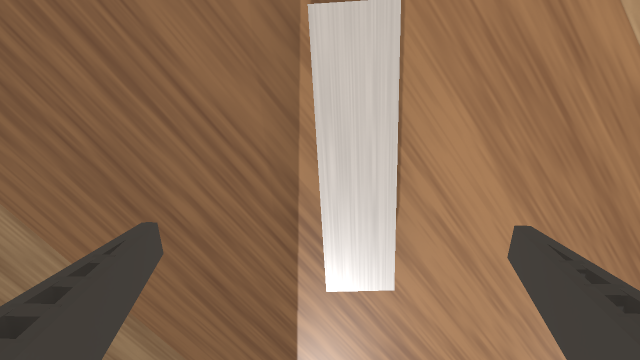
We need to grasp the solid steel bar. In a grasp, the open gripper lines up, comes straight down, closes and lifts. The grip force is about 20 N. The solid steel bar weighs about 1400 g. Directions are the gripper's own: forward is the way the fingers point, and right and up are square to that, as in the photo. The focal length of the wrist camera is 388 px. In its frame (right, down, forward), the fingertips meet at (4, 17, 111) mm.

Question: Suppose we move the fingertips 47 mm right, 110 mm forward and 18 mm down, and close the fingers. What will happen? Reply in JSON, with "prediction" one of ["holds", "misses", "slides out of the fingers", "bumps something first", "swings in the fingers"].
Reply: {"prediction": "bumps something first"}

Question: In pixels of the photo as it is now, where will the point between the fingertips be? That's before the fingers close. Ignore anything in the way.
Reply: (417, 161)
